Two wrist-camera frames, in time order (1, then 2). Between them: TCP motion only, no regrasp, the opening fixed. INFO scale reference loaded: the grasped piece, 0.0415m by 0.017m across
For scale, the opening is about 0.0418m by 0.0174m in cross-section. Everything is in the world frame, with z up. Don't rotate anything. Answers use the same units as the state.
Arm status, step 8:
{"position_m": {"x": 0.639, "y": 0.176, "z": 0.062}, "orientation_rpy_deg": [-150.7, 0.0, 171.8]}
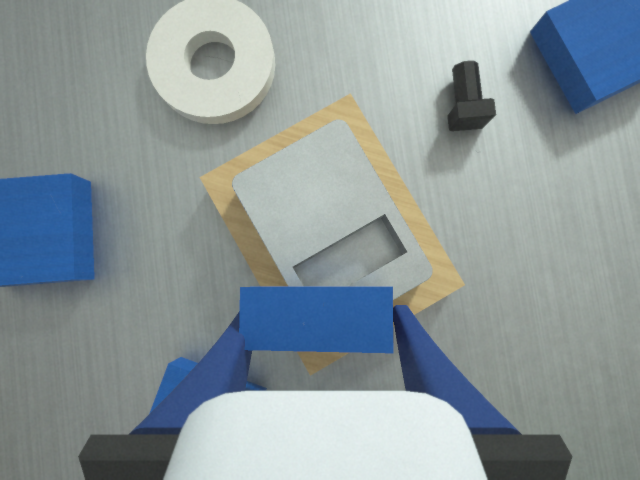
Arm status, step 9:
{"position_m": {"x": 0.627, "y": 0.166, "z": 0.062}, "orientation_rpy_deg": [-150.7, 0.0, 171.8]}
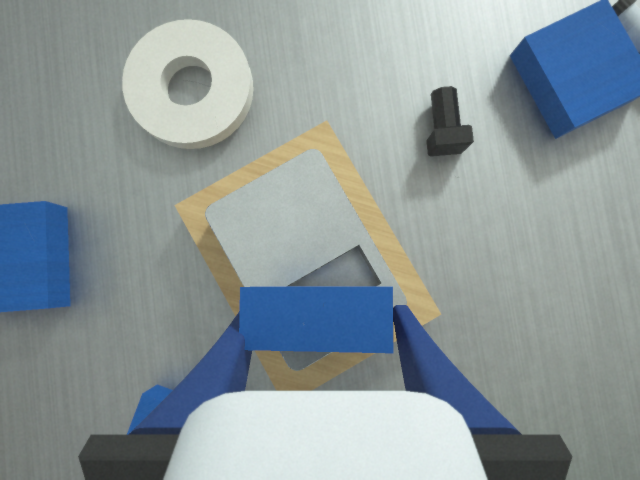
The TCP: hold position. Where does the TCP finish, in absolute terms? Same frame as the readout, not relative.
{"x": 0.627, "y": 0.166, "z": 0.062}
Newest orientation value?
[-150.7, 0.0, 171.8]
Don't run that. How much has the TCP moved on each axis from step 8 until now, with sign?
{"x": -0.012, "y": -0.010, "z": 0.000}
